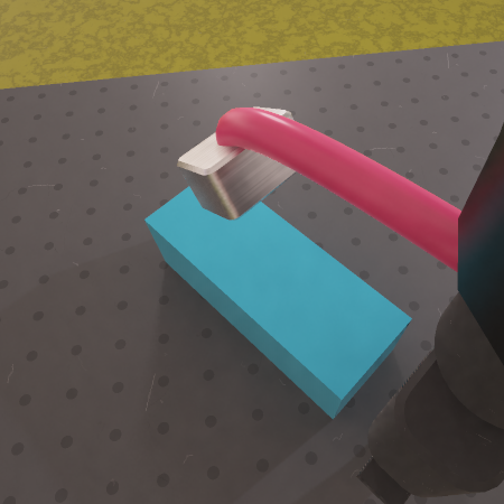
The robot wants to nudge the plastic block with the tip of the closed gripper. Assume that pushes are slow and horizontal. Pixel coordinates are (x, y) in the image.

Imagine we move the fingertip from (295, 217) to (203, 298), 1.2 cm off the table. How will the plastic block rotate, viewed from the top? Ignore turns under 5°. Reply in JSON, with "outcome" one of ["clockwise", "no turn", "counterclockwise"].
{"outcome": "counterclockwise"}
